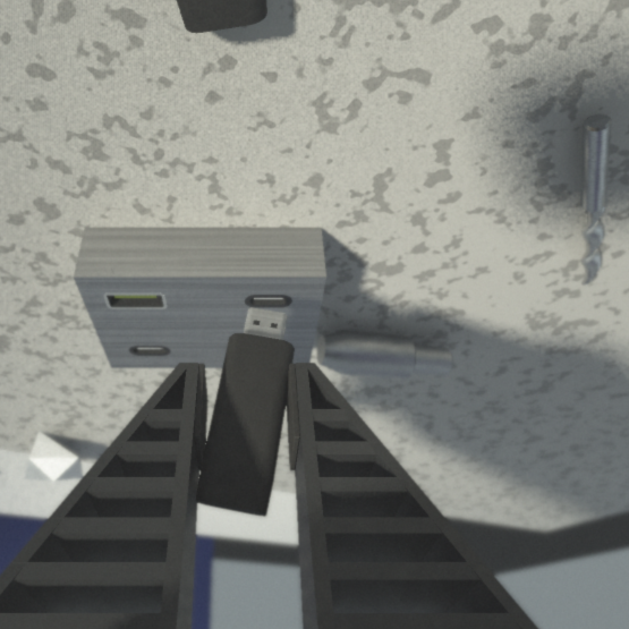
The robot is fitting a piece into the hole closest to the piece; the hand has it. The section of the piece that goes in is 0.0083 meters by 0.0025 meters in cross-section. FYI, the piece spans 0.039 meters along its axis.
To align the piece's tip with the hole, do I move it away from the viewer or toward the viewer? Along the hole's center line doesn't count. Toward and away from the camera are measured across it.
Away
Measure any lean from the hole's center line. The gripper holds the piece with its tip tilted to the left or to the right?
The tip is tilted to the right.
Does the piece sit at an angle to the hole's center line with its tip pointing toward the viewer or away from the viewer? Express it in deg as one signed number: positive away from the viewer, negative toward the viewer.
-8
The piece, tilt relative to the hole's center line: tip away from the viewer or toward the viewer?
Toward
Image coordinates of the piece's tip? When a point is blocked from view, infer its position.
(267, 312)
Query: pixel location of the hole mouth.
(268, 301)
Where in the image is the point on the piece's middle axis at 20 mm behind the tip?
(250, 404)
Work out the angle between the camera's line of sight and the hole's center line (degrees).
56
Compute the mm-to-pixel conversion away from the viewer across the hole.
2.4
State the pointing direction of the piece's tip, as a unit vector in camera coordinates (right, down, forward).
[0.18, -0.87, 0.46]
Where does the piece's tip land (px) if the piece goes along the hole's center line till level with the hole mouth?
(266, 278)
